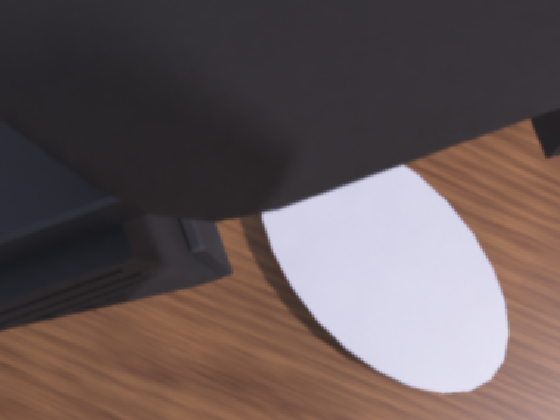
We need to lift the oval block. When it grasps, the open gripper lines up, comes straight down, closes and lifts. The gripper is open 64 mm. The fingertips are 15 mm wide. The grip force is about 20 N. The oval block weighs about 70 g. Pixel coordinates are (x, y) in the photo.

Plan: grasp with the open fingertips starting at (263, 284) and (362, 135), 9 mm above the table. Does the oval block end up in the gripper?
Yes.
